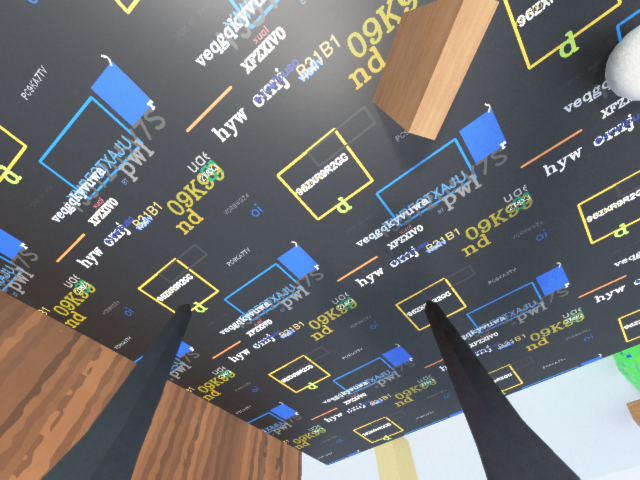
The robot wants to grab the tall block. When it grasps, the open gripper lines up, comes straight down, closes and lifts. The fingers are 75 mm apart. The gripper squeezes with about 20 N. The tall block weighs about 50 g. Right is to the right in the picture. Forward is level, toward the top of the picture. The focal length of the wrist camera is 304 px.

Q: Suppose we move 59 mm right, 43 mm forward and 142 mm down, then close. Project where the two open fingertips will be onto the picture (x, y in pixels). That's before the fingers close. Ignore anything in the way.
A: (340, 96) and (455, 98)

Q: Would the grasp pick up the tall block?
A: Yes.

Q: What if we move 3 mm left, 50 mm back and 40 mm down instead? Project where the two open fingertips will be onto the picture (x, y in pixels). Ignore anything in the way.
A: (232, 322) and (377, 320)

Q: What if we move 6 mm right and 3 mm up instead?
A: (206, 315) and (446, 311)

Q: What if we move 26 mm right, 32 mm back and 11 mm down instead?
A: (282, 344) and (464, 341)
